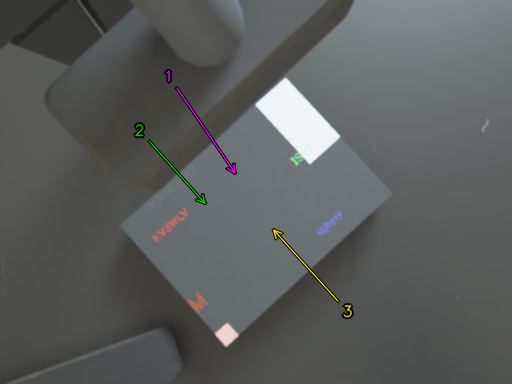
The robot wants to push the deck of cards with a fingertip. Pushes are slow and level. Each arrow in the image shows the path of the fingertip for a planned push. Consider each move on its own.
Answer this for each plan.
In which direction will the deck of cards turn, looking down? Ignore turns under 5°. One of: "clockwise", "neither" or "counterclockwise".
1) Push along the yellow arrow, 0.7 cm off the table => neither
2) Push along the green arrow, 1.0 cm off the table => counterclockwise
